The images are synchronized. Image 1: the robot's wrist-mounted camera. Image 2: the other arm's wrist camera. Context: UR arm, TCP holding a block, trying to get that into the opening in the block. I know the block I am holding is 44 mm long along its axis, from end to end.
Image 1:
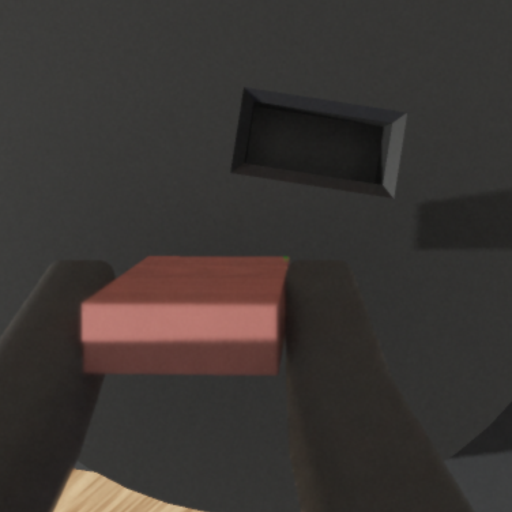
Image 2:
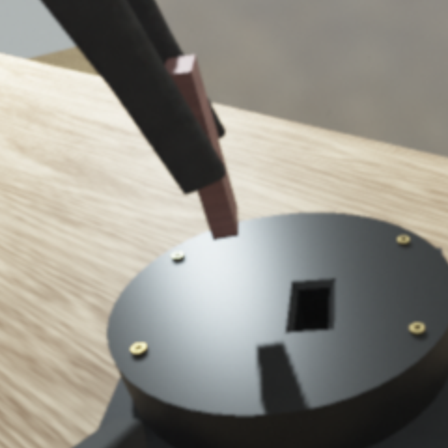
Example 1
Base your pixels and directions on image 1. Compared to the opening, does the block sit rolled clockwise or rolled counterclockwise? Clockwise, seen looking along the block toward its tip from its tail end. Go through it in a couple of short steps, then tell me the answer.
Across its tip, its midline runs from x=148, y=281 to x=289, y=282
Matched to the opening, that would run from x=149, y=270 to x=288, y=293
So it's rolled about 9° counterclockwise
Final answer: counterclockwise
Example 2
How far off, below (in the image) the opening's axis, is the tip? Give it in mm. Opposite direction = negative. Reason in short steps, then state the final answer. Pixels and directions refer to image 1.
Tip at x=218, y=281, opening at x=318, y=142
Gap along the axis ≈ 23.2 mm
Pushed straight in, it lands at x=225, y=268
Its miss has a component of 125.3 px down in the image
Scale that way ≈ 5.9 px/mm
Offset = 125.3 / 5.9 = 21.2 mm
Final answer: 21.2
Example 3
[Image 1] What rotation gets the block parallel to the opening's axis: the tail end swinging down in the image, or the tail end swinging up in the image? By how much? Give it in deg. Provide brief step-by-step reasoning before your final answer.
Tip at x=218, y=281
30 mm back along its center line: x=195, y=316
If it were straight, that would be at x=206, y=307
The difference has a component of 9.8 px down in the image
At about 8.4 px/mm, that's 9.8 / 8.4 = 1.2 mm
Its tail end leans asin(1.2 / 30) = 2° that way, so its tip points up in the image
Final answer: 2° up
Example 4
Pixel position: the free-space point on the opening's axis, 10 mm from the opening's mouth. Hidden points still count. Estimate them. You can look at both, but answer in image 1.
x=321, y=140
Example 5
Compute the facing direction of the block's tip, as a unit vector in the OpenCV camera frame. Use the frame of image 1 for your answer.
[0.05, -0.04, 1.00]
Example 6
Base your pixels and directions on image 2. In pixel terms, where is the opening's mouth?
x=311, y=304
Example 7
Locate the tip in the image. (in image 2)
x=226, y=223
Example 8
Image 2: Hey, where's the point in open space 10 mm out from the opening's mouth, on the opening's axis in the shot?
x=307, y=277
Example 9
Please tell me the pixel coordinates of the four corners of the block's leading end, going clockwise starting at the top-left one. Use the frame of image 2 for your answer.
x=214, y=212, x=238, y=208, x=238, y=236, x=212, y=241
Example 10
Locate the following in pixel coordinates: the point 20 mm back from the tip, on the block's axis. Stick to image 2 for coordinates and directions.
x=206, y=158
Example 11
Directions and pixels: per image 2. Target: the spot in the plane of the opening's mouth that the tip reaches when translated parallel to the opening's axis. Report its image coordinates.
x=242, y=287
